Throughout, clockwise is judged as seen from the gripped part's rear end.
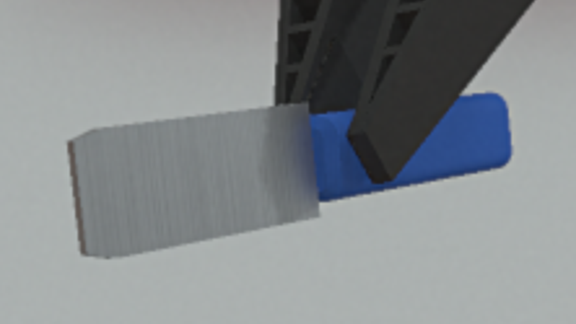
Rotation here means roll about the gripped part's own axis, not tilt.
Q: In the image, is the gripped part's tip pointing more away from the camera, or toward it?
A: toward
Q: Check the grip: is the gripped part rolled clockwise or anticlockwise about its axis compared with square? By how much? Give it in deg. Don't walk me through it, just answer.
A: 4° anticlockwise
